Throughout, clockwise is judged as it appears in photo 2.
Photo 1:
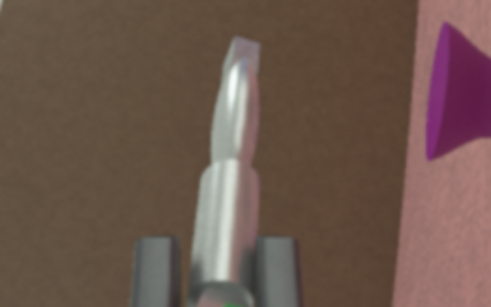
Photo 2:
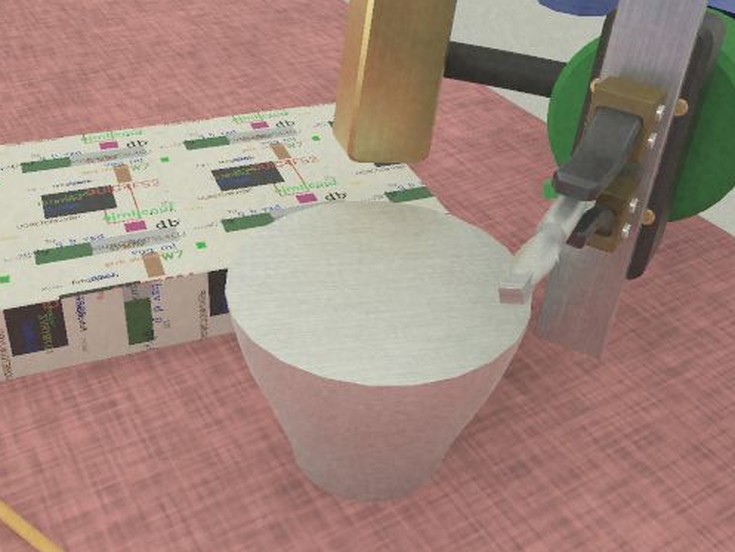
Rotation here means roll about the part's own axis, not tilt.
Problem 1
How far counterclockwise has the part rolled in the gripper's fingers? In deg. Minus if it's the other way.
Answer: +18
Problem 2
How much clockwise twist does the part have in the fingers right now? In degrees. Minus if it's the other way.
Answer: -18
